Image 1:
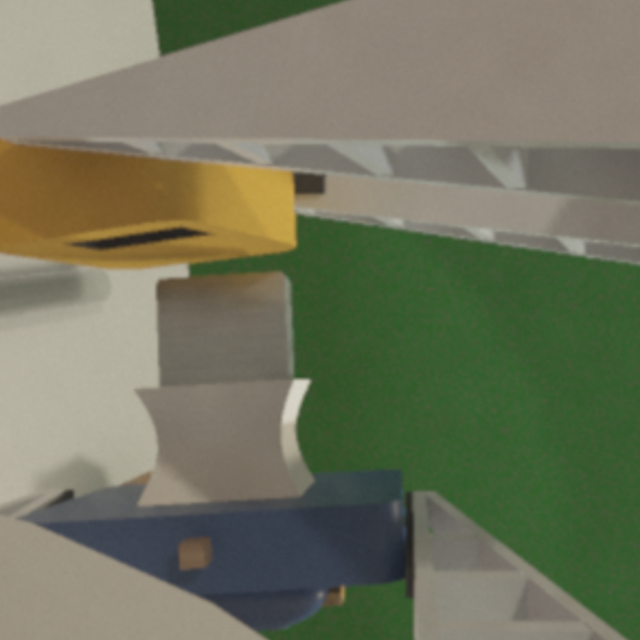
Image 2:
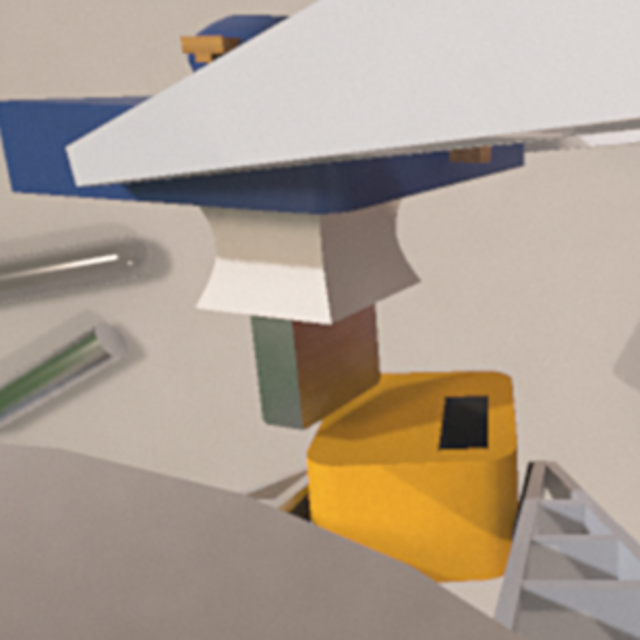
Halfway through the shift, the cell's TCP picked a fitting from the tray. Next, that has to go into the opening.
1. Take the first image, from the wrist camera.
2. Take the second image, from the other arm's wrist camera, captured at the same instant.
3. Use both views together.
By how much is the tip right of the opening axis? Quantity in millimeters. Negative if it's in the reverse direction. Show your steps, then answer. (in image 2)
Tip at (326, 403), opening at (465, 420)
Gap along the axis ≈ 3.4 mm
Pushed straight in, it lands at (327, 422)
Its miss has a component of 137.3 px left
Scale that way ≈ 6.31 px/mm
Offset = 137.3 / 6.31 = 21.8 mm
Final answer: -21.8
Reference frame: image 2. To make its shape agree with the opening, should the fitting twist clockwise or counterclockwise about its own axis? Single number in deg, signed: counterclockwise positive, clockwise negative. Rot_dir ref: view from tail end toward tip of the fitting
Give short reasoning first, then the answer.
Across its tip, its midline runs from (308, 400) to (344, 405)
Matched to the opening, that would run from (304, 403) to (347, 402)
So it's rolled about 25° clockwise
Final answer: 25
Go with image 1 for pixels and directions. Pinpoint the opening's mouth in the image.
(138, 239)
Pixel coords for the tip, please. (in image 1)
(224, 277)
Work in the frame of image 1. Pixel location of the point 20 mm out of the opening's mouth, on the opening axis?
(141, 375)
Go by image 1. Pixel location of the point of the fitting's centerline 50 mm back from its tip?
(236, 576)
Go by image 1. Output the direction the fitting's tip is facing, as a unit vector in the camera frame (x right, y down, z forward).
[-0.06, -0.99, 0.08]
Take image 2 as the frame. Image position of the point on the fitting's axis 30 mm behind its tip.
(308, 218)
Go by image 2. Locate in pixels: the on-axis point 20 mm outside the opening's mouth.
(461, 303)
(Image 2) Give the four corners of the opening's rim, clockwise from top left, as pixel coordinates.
(444, 396), (488, 395), (489, 448), (437, 450)
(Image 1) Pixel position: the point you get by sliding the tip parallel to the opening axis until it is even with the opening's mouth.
(223, 257)
